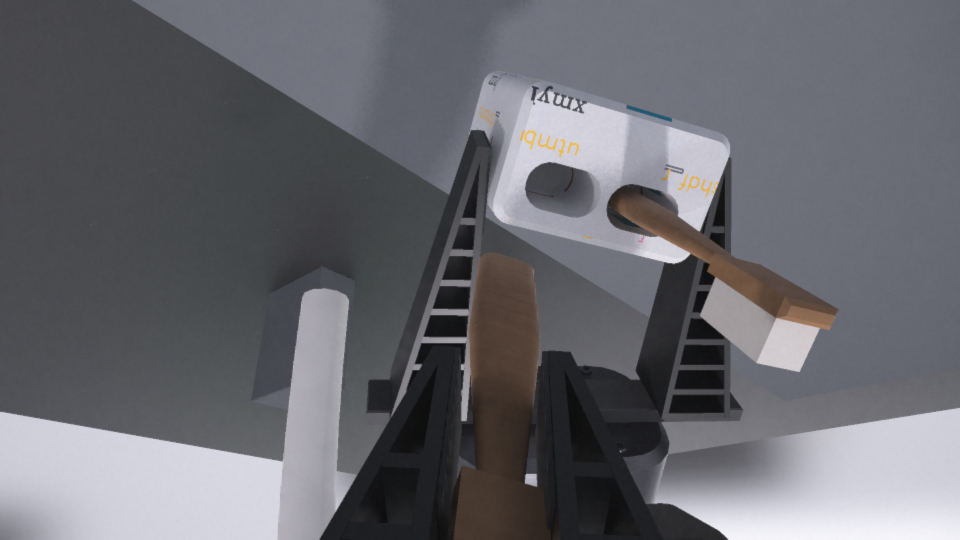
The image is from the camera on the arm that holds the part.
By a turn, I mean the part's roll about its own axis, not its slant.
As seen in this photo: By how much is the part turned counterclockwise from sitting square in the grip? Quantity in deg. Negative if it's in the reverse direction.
-16
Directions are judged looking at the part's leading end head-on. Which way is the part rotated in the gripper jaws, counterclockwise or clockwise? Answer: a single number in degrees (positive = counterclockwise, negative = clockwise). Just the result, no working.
16
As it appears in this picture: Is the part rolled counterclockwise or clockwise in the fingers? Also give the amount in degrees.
Clockwise, 16 deg
